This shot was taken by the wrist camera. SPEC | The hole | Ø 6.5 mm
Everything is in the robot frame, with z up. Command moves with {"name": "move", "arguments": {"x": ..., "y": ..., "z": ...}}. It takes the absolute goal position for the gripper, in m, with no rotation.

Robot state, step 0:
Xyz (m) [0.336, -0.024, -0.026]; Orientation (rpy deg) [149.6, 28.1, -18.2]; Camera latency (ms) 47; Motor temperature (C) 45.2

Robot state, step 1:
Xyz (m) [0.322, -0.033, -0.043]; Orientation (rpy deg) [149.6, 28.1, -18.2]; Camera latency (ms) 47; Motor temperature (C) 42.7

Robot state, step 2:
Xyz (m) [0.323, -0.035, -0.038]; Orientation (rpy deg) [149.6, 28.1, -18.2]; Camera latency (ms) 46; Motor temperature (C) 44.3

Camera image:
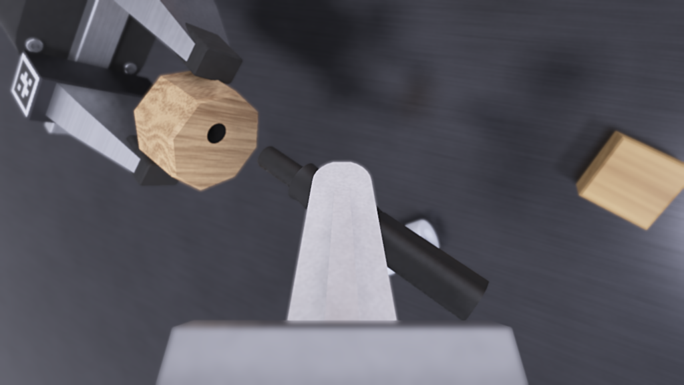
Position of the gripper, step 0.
[0.336, -0.024, -0.026]
